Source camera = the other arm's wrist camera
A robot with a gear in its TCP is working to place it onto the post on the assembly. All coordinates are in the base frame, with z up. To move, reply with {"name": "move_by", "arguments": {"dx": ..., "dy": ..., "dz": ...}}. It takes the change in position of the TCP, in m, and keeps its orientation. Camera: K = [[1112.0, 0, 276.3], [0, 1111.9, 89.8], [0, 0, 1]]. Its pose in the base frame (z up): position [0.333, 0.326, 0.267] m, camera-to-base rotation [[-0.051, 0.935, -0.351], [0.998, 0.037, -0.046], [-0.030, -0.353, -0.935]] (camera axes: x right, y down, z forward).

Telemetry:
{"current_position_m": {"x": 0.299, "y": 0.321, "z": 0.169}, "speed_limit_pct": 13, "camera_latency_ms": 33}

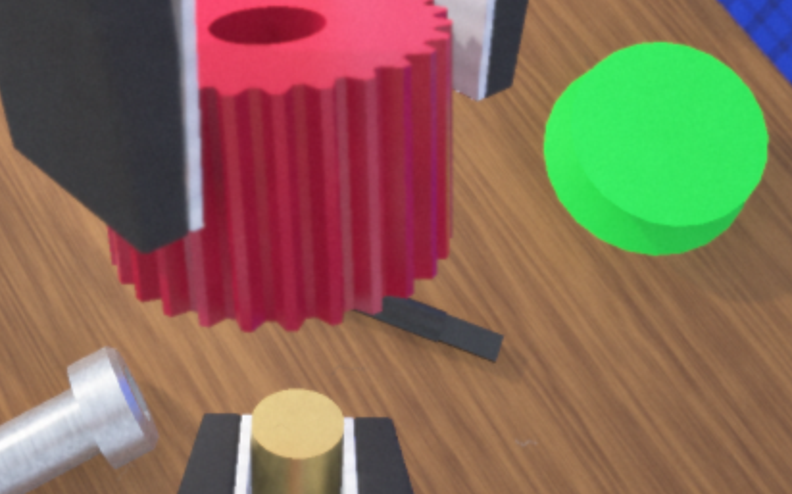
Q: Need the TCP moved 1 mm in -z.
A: {"name": "move_by", "arguments": {"dx": 0.000, "dy": 0.000, "dz": -0.001}}
